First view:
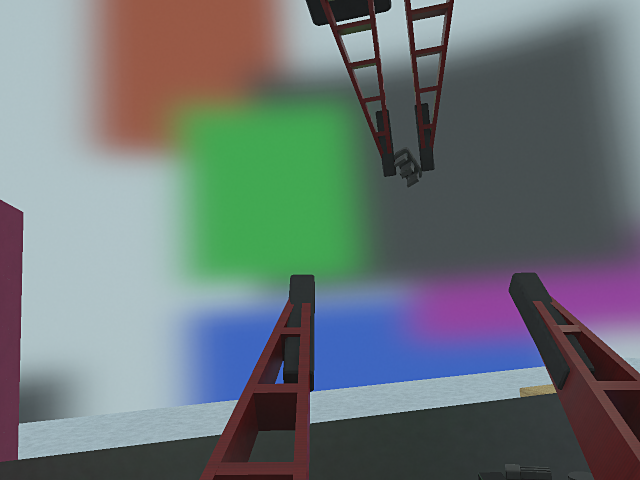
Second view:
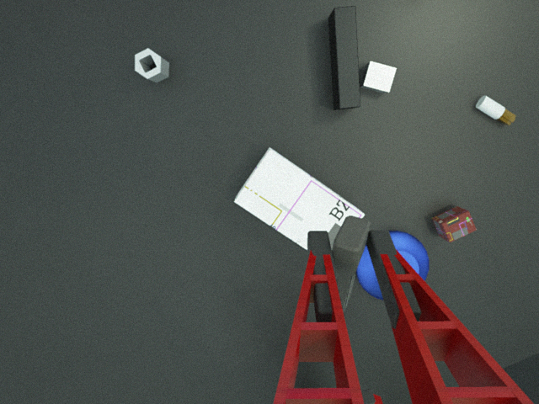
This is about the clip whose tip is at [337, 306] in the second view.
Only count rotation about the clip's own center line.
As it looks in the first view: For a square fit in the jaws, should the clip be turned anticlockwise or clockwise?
clockwise

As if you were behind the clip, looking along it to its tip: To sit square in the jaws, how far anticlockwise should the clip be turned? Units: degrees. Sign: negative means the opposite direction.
24

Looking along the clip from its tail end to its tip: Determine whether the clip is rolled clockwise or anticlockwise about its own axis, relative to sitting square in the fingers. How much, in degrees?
24° clockwise
